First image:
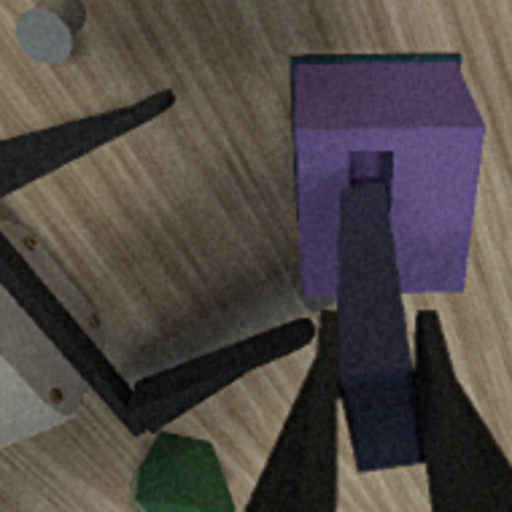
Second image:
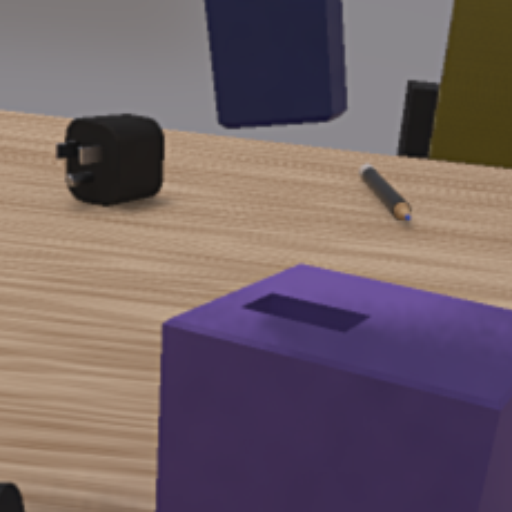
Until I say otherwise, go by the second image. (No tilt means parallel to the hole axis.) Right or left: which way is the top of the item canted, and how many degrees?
Left, 10.7 degrees

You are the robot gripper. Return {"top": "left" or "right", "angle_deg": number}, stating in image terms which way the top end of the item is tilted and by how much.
{"top": "left", "angle_deg": 10.7}

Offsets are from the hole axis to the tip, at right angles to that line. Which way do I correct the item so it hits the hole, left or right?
right

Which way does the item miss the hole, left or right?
left
